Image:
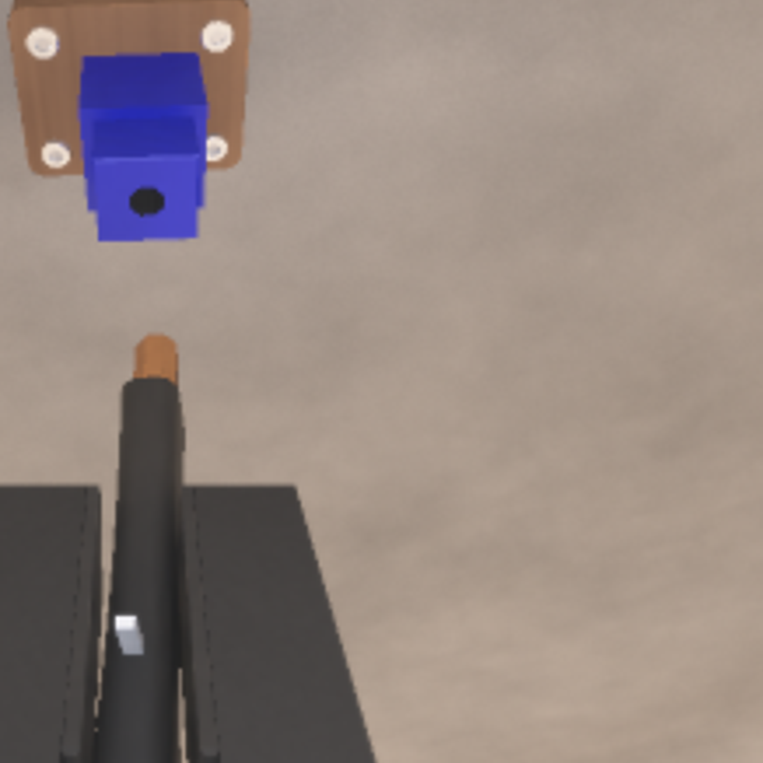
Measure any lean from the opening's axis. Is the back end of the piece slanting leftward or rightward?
It slants leftward.
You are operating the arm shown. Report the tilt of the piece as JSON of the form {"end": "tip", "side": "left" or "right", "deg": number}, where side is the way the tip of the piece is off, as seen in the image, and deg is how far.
{"end": "tip", "side": "right", "deg": 4}
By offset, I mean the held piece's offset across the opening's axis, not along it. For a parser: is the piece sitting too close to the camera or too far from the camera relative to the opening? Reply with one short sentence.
It is too close to the camera.
